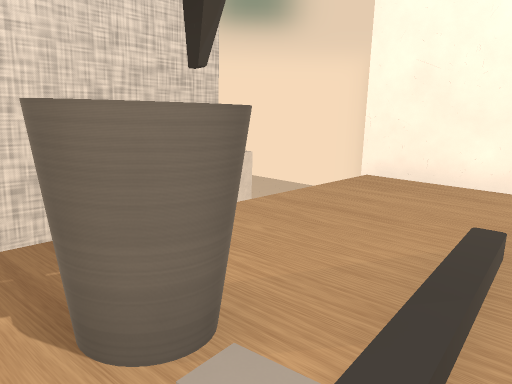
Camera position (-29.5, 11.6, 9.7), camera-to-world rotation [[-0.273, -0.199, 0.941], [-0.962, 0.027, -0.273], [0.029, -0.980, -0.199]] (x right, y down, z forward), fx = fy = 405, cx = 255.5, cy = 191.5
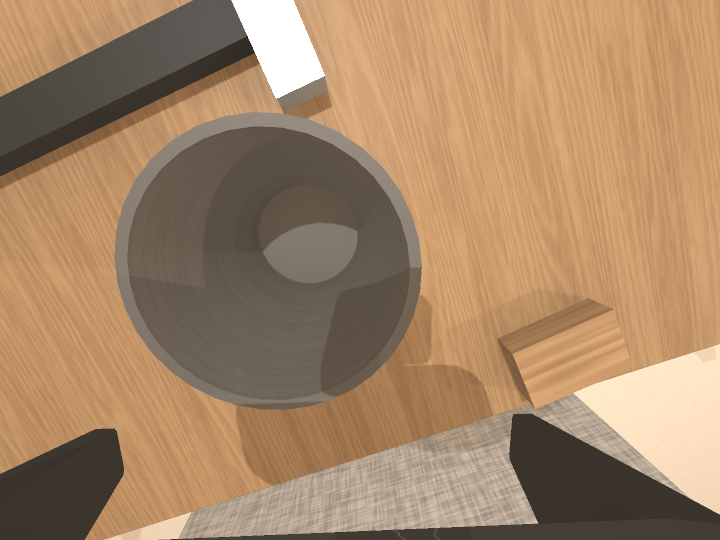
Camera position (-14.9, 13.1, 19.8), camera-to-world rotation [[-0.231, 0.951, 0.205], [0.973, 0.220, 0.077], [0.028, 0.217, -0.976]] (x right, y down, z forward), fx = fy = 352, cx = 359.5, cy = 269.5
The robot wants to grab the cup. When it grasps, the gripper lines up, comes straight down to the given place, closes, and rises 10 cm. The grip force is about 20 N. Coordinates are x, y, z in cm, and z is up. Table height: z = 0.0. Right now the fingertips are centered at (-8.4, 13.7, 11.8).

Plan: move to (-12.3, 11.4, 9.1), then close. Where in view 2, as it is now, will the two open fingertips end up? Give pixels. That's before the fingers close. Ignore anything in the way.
(108, 267) and (441, 258)

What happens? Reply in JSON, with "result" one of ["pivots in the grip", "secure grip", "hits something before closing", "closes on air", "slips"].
{"result": "secure grip"}

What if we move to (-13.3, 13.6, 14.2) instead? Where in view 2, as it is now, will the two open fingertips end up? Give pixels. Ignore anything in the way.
(50, 302) and (661, 286)

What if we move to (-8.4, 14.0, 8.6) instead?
(187, 386) and (478, 376)

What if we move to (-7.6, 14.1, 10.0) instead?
(170, 433) and (490, 421)
